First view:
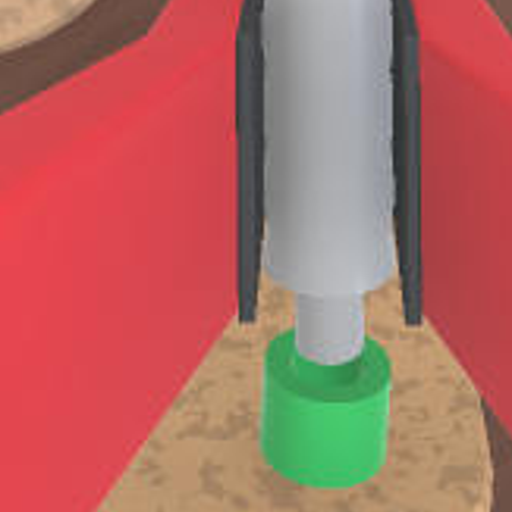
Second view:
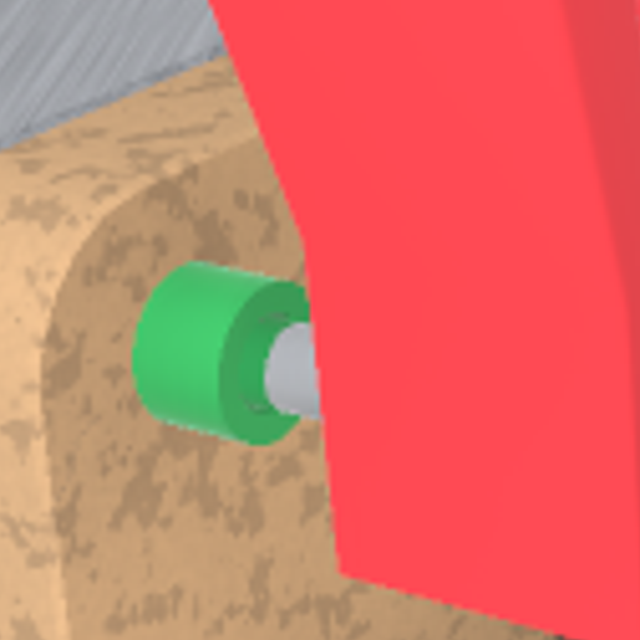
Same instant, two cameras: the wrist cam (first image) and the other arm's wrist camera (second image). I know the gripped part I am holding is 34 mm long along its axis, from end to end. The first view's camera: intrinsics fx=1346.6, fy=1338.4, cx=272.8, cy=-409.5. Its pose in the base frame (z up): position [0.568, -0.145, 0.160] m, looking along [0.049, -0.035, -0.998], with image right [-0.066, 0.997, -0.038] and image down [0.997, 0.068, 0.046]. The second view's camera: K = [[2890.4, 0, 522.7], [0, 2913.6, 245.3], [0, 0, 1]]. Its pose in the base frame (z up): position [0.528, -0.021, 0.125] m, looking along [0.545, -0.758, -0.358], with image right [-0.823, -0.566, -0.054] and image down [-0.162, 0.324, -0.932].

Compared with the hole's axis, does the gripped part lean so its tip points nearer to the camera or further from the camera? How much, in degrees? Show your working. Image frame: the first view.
Tip at (329, 345)
20 mm back along its center line: (328, 91)
If it were straight, that would be at (347, 97)
The difference has a component of 4.5 px further from the camera
At about 5.35 px/mm, that's 4.5 / 5.35 = 0.8 mm
Its tail end leans asin(0.8 / 20) = 2° that way, so its tip points nearer to the camera
So: nearer, 2 deg
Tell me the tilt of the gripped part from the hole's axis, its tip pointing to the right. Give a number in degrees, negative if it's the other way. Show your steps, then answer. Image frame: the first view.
Tip at (329, 345)
20 mm back along its center line: (328, 91)
If it were straight, that would be at (347, 97)
The difference has a component of 19.5 px to the left
At about 12.89 px/mm, that's 19.5 / 12.89 = 1.5 mm
Its tail end leans asin(1.5 / 20) = 4° that way, so its tip points to the right
So: 4
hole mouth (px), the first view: (328, 361)
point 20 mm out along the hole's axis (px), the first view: (345, 113)
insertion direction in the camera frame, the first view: [-0.07, 1.00, 0.05]
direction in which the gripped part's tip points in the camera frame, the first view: [0.01, 1.00, 0.00]
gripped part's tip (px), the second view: (289, 366)
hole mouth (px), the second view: (272, 363)
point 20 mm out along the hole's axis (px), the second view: (550, 429)
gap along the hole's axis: 1.3 mm
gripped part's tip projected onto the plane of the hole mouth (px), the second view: (272, 362)
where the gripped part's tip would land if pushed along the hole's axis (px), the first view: (328, 362)
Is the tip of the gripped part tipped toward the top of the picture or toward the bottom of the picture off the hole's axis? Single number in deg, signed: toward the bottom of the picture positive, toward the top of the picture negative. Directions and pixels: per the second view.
0
